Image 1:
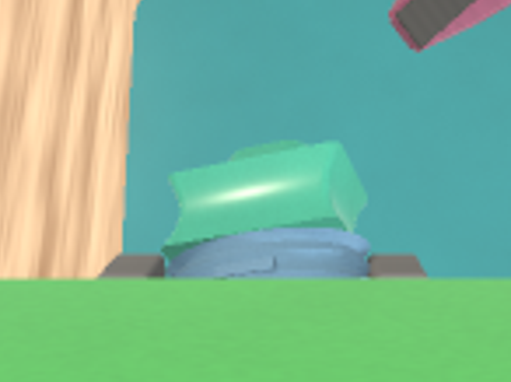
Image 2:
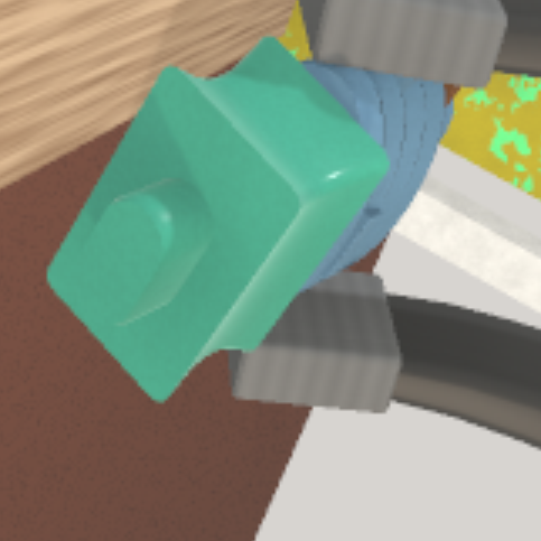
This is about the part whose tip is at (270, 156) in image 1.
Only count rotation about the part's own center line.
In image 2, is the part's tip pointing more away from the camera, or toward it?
toward

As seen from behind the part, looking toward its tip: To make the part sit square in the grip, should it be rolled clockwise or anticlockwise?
clockwise

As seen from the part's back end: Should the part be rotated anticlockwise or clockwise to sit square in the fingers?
clockwise
